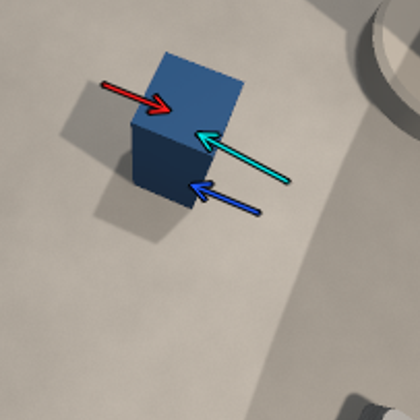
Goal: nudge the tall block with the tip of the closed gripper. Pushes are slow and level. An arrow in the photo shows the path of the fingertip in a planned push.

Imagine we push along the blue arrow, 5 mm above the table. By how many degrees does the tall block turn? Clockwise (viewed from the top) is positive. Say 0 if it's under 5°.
24

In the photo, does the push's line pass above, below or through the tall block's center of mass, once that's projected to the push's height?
Below it

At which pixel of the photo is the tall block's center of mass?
(180, 140)
